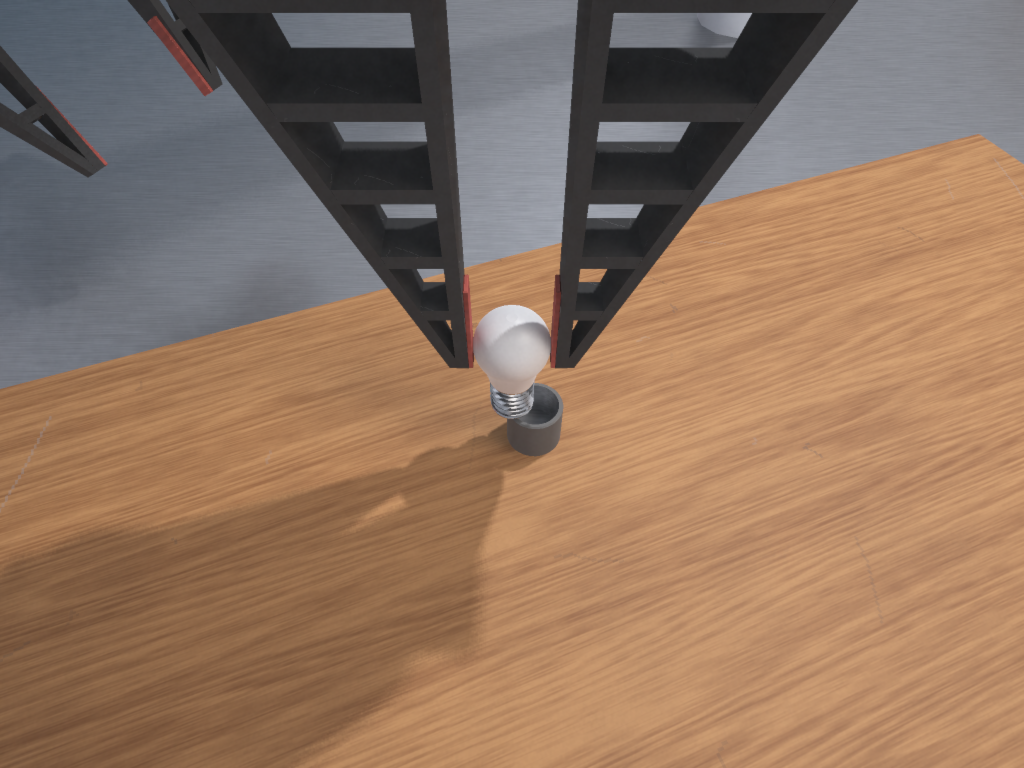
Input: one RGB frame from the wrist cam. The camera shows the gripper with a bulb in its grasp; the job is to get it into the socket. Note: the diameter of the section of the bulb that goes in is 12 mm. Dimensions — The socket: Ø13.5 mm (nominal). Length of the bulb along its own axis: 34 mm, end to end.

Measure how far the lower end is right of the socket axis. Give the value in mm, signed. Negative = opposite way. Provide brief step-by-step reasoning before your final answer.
Lower end at (511, 402), socket at (535, 404)
Gap along the axis ≈ 2.0 mm
Pushed straight in, it lands at (511, 406)
Its miss has a component of 23.0 px left
Scale that way ≈ 3.58 px/mm
Offset = 23.0 / 3.58 = 6.4 mm
=> -6.4
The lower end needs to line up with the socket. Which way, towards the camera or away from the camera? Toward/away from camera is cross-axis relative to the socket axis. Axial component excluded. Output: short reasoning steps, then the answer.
Lower end at (511, 402), socket at (535, 404)
Gap along the axis ≈ 2.0 mm
Pushed straight in, it lands at (511, 406)
Its miss has a component of 2.8 px towards the camera
Scale that way ≈ 2.92 px/mm
Offset = 2.8 / 2.92 = 1.0 mm
=> away
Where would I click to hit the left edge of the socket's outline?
(511, 403)
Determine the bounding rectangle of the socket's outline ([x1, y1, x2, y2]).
[511, 385, 559, 424]
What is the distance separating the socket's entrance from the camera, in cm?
18.2 cm
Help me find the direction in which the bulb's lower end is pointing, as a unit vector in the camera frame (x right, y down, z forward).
[0.00, 0.61, 0.80]
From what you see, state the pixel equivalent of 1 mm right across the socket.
3.6
